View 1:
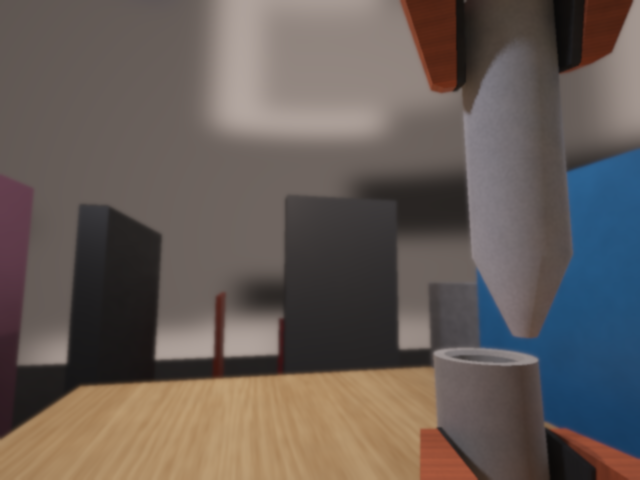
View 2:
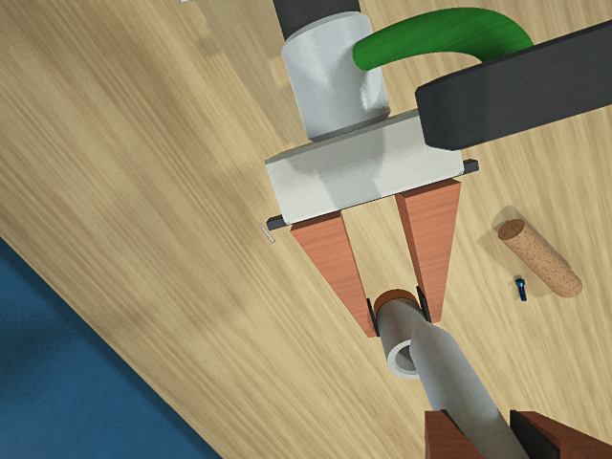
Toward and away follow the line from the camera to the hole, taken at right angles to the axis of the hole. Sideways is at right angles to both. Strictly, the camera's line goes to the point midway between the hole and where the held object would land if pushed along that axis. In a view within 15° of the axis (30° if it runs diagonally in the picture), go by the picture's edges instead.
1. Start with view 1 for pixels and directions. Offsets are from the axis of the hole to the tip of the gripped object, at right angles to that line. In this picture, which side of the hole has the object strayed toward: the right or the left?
It has strayed toward the right.

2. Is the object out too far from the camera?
No

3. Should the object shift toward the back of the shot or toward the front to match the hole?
Toward the back

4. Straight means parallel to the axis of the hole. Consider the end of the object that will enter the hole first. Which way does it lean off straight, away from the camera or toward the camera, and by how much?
Away from the camera, 5°

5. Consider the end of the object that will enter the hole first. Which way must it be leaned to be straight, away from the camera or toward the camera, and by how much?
Toward the camera, 5°
